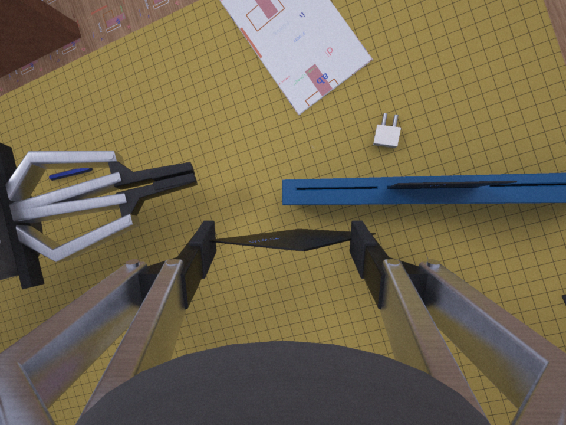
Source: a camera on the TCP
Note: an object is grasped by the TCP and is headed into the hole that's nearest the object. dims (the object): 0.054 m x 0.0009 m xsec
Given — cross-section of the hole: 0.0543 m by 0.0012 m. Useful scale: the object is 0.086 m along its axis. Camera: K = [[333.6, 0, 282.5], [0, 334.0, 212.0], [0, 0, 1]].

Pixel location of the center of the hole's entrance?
(335, 188)

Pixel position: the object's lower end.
(334, 231)

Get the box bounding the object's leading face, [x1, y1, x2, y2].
[301, 228, 373, 234]

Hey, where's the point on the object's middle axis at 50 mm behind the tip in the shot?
(294, 238)

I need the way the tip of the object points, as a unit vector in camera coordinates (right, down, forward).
[0.56, -0.02, 0.83]

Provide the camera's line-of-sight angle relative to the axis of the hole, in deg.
4°

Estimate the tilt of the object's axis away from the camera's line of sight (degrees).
25°

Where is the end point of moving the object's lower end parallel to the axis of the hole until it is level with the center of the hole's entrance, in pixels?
(335, 229)

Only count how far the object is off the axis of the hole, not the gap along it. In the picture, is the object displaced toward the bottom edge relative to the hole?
Yes

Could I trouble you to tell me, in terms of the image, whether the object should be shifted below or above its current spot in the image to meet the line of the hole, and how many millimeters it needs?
Above, 28.2 mm

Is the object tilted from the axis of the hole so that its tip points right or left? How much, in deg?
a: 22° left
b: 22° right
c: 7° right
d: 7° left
b

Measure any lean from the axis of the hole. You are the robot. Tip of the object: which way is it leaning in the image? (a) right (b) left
a
